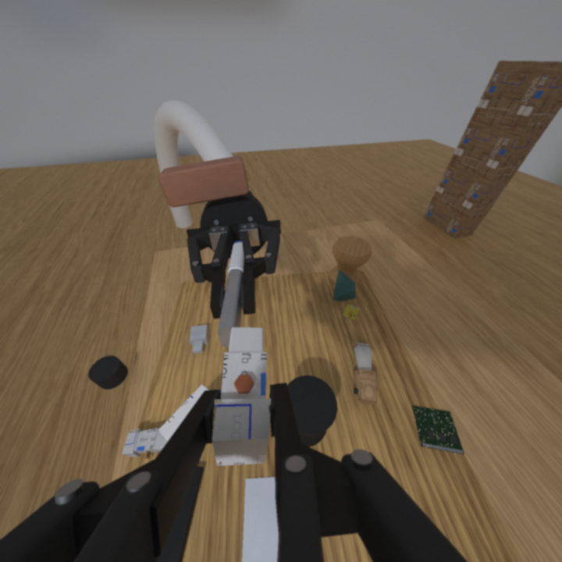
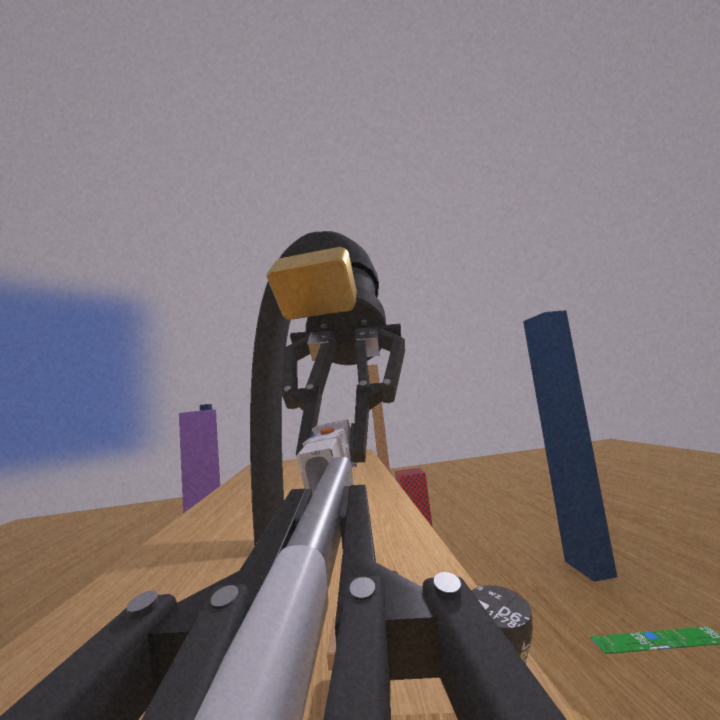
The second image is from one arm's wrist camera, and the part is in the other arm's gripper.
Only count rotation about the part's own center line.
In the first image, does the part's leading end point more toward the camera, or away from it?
Away
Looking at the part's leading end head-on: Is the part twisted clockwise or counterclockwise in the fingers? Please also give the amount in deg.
8° counterclockwise
